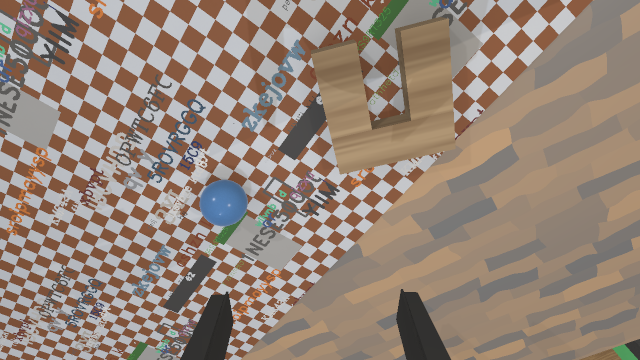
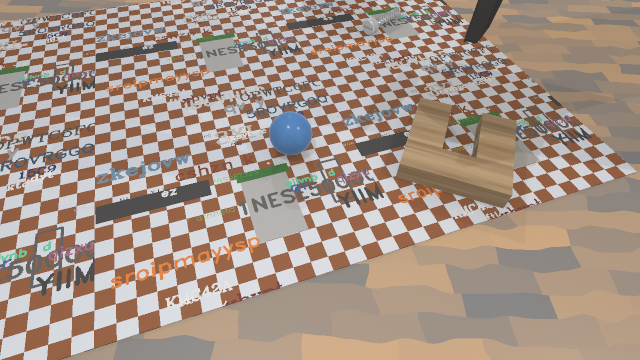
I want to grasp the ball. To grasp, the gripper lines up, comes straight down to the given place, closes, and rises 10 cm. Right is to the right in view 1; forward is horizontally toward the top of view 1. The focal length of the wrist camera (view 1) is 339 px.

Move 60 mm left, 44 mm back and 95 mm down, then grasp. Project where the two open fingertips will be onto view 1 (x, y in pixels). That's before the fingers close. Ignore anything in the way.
[179, 241] and [272, 240]

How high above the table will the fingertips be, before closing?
20 mm

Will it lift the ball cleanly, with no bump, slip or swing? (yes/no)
no

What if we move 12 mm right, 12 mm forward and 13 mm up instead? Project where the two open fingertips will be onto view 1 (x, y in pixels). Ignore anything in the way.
[255, 312] and [448, 309]

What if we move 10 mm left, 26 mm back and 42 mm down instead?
[234, 277] and [355, 275]
